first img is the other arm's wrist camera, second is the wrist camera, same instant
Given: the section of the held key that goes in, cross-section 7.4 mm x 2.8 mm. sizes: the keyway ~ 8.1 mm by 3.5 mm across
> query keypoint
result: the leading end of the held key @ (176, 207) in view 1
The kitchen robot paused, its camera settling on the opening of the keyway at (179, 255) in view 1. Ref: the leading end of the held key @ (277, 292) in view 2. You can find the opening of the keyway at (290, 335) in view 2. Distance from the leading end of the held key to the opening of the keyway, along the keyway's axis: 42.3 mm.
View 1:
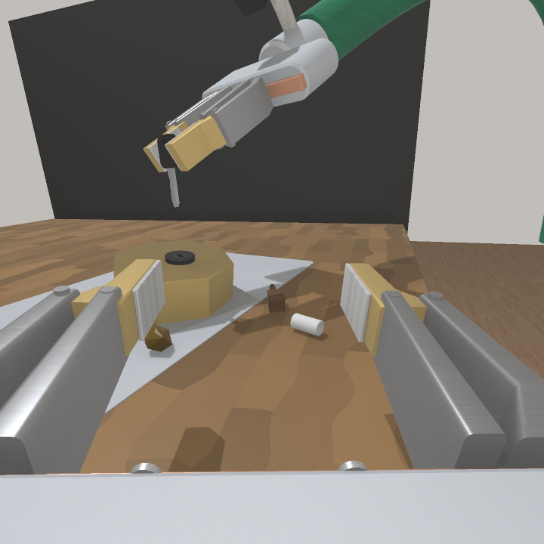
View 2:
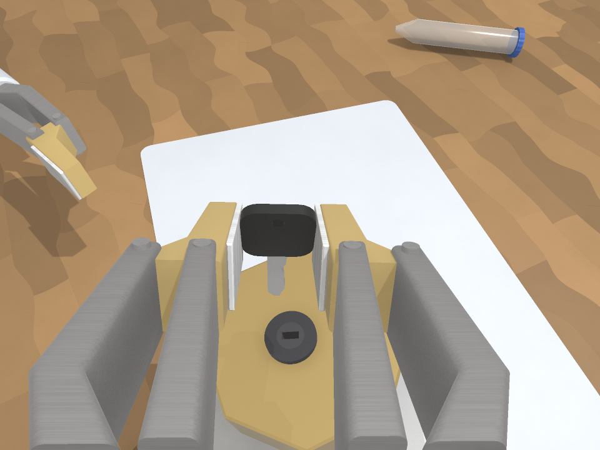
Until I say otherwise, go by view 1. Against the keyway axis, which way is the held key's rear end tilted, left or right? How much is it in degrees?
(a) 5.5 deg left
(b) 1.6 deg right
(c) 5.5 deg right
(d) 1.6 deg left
a
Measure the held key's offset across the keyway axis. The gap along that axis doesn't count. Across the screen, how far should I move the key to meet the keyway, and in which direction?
1 mm to the right
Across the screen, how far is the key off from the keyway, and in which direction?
1 mm to the left
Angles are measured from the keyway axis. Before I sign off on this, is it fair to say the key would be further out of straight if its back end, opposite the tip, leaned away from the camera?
Yes
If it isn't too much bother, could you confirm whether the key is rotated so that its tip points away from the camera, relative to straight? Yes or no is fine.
No
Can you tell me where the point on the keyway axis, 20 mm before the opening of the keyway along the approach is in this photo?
(179, 233)
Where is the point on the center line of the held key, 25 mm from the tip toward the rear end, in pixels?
(171, 174)
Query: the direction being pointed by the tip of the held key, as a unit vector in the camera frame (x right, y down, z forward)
[0.05, 0.95, 0.32]
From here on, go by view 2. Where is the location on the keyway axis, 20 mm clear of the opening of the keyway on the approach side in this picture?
(284, 318)
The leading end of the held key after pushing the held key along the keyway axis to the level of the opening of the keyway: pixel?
(290, 332)
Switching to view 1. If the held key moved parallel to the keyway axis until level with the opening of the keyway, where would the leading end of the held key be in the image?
(178, 255)
